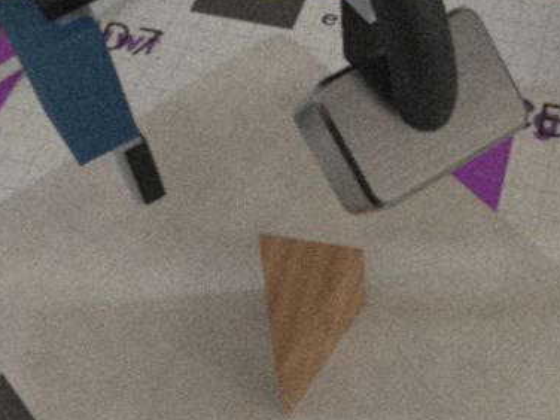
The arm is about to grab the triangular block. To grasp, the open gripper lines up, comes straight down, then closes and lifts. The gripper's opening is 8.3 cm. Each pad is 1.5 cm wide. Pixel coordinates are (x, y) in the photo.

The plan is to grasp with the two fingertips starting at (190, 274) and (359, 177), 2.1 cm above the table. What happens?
The fingers miss it, and close on air.
